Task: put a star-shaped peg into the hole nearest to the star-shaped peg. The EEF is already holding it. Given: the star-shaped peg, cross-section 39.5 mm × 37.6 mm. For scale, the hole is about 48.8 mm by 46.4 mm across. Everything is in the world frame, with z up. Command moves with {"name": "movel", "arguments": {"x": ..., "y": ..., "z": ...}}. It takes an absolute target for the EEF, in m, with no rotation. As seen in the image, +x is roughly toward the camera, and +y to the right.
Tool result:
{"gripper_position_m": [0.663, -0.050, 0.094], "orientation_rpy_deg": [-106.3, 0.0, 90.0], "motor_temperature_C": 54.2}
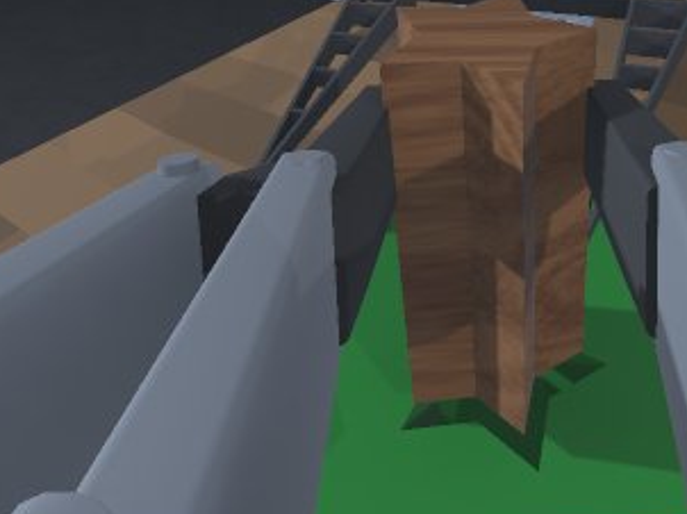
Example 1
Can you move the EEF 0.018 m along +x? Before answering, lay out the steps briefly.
Now at [0.663, -0.050, 0.094]
Move by [0.018, 0.000, 0.000]
x: 0.663 + 0.018 = 0.681
y: -0.050 + 0.000 = -0.050
z: 0.094 + 0.000 = 0.094
Answer: {"name": "movel", "arguments": {"x": 0.681, "y": -0.050, "z": 0.094}}

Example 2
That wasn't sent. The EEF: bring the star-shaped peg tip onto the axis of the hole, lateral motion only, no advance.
{"name": "movel", "arguments": {"x": 0.663, "y": -0.049, "z": 0.094}}
